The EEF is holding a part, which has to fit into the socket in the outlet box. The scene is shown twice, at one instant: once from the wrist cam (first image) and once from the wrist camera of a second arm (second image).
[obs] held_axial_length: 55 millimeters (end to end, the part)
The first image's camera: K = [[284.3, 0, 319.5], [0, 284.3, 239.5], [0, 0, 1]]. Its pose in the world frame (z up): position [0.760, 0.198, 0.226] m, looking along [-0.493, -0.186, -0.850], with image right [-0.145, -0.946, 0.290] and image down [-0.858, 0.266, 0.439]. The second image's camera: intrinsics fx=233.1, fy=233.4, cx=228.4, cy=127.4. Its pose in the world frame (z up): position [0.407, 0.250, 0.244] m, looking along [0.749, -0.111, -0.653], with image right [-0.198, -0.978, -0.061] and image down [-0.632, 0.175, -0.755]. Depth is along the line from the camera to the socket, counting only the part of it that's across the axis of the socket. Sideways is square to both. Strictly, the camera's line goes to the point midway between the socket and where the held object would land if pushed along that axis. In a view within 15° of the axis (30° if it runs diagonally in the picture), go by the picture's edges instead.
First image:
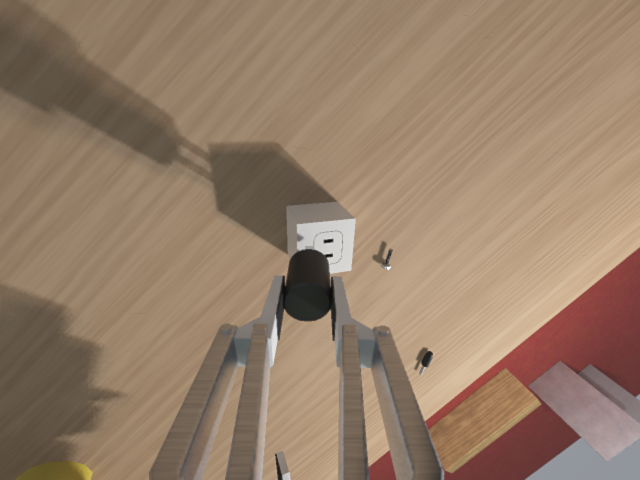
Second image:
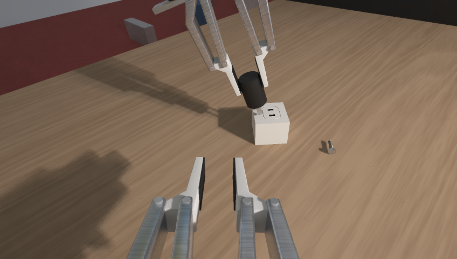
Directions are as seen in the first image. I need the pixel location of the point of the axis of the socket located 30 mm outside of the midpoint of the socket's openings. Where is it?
(342, 269)
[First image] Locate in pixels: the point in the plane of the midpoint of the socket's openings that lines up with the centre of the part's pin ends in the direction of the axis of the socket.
(308, 252)
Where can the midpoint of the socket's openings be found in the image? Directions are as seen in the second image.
(271, 112)
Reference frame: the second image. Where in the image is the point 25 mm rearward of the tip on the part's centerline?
(255, 96)
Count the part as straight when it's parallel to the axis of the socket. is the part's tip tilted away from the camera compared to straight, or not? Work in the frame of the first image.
yes
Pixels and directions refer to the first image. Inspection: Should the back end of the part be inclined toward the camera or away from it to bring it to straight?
The back end should be inclined 8° away from the camera.
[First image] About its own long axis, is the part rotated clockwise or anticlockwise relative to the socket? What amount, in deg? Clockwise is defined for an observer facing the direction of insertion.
0°
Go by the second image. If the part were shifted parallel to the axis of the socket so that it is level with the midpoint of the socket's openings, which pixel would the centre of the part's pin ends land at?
(259, 113)
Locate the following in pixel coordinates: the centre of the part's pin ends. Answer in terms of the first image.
(309, 254)
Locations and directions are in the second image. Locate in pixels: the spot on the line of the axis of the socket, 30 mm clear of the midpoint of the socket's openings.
(272, 93)
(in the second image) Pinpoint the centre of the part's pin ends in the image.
(260, 111)
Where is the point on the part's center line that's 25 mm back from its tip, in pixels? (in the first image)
(308, 273)
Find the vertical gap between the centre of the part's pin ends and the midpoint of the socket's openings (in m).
0.0036
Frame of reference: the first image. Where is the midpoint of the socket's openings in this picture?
(328, 248)
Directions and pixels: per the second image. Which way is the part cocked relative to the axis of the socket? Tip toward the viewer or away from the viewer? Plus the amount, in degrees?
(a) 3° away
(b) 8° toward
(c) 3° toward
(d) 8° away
a
